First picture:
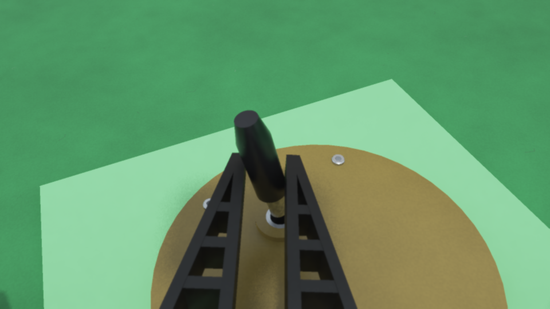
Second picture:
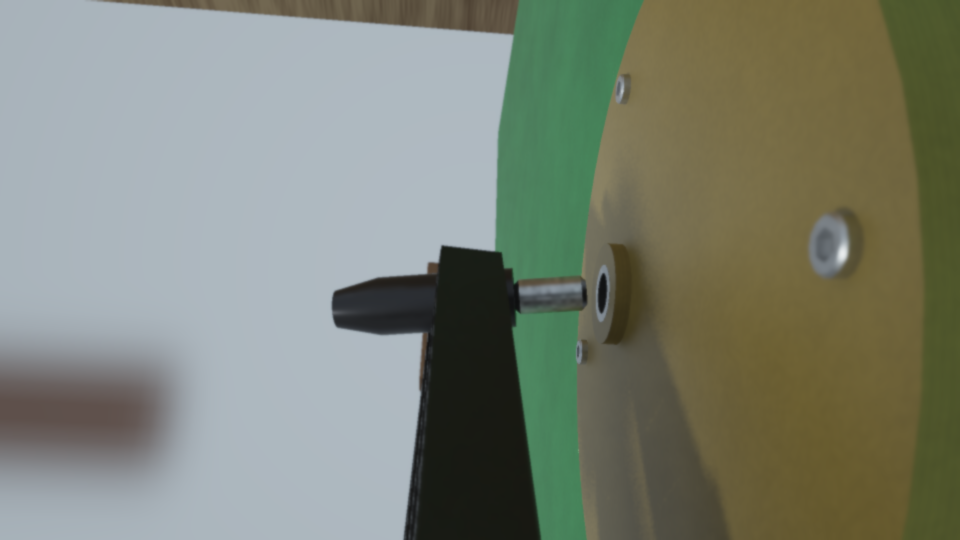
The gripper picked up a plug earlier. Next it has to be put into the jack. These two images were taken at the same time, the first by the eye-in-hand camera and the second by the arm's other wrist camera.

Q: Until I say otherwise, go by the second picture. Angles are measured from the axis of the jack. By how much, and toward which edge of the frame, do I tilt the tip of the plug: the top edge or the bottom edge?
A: 7.4° toward the bottom edge

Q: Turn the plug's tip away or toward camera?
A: away

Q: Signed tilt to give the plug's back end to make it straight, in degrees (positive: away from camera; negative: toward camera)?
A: -7.4°
